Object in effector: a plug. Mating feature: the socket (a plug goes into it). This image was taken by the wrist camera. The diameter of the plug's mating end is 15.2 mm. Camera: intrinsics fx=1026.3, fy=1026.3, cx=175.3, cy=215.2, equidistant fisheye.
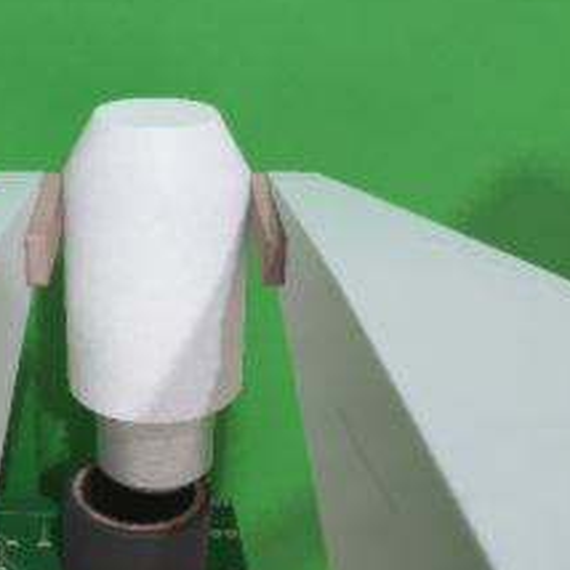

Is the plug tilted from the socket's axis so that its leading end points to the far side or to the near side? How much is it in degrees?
near side, 1.3 degrees

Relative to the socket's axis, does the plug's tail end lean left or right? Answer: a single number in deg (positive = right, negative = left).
-3.6

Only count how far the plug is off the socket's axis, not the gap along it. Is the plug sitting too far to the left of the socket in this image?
No

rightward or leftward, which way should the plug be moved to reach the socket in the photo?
leftward

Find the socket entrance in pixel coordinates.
[138, 489]

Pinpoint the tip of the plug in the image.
[155, 469]

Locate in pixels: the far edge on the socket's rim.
[141, 457]

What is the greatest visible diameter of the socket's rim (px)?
116 px

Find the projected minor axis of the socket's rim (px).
68 px

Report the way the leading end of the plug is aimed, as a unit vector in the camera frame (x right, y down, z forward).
[-0.01, 0.94, 0.34]

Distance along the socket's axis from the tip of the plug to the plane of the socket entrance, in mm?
3.1 mm

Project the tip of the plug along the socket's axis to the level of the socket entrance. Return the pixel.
[153, 488]

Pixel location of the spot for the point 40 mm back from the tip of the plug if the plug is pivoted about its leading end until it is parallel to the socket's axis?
[177, 186]
